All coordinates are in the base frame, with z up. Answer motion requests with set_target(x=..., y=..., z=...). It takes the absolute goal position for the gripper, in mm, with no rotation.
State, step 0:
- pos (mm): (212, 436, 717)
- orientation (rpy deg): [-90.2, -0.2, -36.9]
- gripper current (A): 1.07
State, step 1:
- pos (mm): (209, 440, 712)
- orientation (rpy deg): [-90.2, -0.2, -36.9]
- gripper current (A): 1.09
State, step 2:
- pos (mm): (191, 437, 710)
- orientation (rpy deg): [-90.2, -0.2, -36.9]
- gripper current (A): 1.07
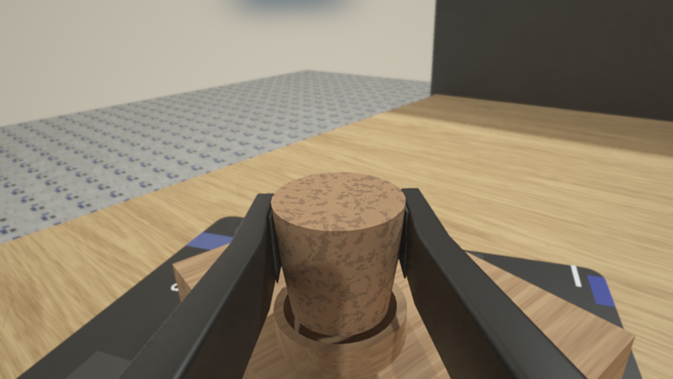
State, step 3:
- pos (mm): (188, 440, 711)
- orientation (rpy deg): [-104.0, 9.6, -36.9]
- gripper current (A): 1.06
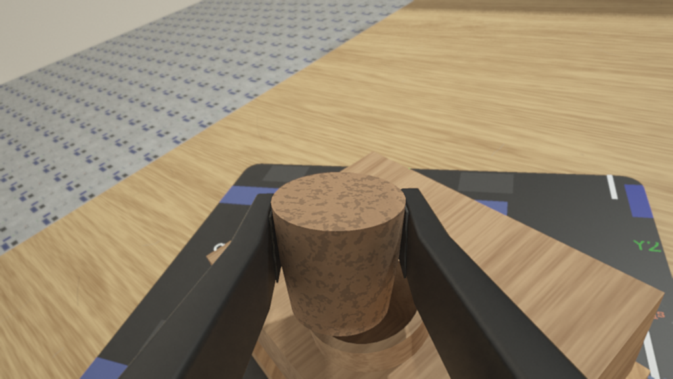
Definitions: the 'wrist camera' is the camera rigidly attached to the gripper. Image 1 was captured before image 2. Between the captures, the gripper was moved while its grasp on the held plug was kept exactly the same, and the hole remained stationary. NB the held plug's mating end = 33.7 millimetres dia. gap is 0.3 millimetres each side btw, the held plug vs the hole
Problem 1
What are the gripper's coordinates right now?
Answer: (188, 440, 711)
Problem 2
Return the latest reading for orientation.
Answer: [-104.0, 9.6, -36.9]
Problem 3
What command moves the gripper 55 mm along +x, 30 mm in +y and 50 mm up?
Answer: set_target(x=243, y=470, z=761)
